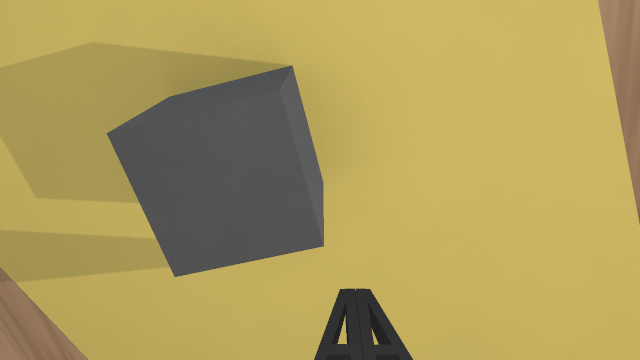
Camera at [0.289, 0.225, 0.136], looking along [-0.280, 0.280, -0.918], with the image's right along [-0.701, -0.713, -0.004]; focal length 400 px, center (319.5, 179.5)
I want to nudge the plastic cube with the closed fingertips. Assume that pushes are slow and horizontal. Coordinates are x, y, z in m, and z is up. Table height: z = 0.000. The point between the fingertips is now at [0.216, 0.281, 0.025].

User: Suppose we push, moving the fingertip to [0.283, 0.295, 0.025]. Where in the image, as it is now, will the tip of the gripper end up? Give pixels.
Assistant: [174, 195]

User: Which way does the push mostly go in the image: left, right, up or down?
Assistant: left

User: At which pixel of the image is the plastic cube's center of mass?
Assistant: [238, 163]

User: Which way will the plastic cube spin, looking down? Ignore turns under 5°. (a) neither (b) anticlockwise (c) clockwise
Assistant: c

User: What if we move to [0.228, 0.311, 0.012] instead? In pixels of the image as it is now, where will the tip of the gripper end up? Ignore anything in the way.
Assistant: [274, 299]

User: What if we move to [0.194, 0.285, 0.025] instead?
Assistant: [387, 335]

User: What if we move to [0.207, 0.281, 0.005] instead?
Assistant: [365, 273]

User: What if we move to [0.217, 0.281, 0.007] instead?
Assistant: [349, 262]
